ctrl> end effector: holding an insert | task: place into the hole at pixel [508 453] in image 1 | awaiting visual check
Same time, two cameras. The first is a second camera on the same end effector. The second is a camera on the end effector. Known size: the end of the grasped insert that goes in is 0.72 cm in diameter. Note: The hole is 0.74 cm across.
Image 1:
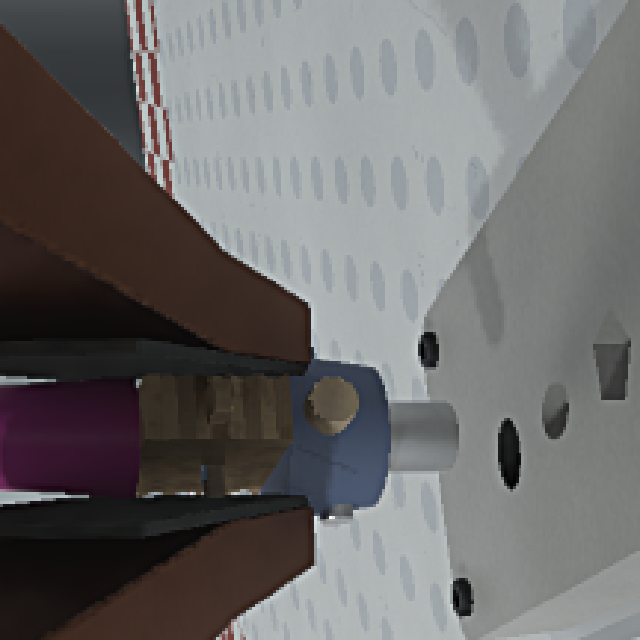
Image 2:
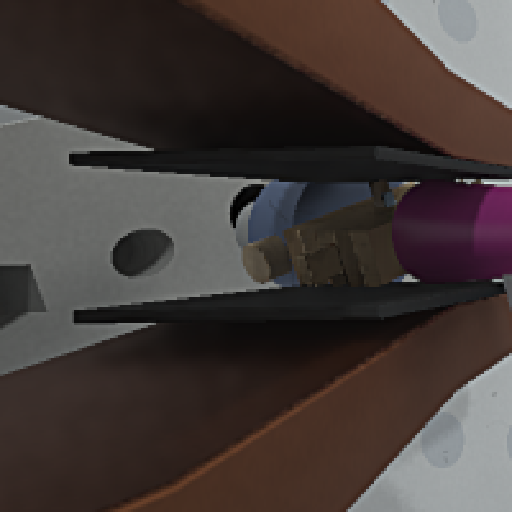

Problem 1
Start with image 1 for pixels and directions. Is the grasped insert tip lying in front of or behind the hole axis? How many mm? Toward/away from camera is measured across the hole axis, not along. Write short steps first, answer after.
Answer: Image 1: leading end at (448, 436), hole at (508, 453)
Image 2: leading end at (262, 230), hole at (258, 215)
Let g be the gap along the axis, d the offset away from image 1's camera, and s the offset downward in image 1
s ≈ -2.2 mm
In image 1 it looks 6.0 mm out along the axis: 0.95 g + 0.32 d = 6.0
In image 2 it looks 0.2 mm out along the axis: 0.59 g + 0.81 d + 0.04 s = 0.2
Solving: g = 8.2 mm, d = -5.6 mm
So: In front, 5.6 mm
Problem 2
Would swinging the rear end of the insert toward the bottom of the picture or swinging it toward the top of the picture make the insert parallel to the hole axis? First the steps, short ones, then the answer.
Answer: Leading end at (448, 436)
30 mm back along its center line: (134, 437)
If it were straight, that would be at (133, 455)
The difference has a component of 17.7 px toward the top of the picture
At about 10.86 px/mm, that's 17.7 / 10.86 = 1.6 mm
Its rear end leans asin(1.6 / 30) = 3° that way, so its leading end points toward the bottom of the picture
So: Down
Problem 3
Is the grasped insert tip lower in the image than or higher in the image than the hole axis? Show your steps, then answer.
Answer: Leading end at (448, 436), hole at (508, 453)
Gap along the axis ≈ 8.3 mm
Pushed straight in, it lands at (525, 432)
Its miss has a component of 20.6 px toward the top of the picture
Scale that way ≈ 9.34 px/mm
Offset = 20.6 / 9.34 = 2.2 mm
So: Higher
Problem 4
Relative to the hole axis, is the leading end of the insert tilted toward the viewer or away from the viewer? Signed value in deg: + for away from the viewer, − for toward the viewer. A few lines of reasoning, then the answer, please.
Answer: If it were straight, the insert would be seen about 74° from end-on
It's seen about 71° from end-on
Its rear end leans 74 - 71 = 3° toward the viewer, so its leading end points away from the viewer
So: 3
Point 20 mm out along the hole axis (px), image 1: (323, 466)
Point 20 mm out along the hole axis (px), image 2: (369, 205)
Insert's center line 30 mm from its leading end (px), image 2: (435, 231)
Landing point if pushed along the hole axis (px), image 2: (217, 234)
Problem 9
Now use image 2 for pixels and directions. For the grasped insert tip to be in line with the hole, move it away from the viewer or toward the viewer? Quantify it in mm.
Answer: Away, 5.8 mm
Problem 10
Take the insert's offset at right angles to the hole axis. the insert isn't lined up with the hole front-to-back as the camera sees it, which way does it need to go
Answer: back, away from the camera
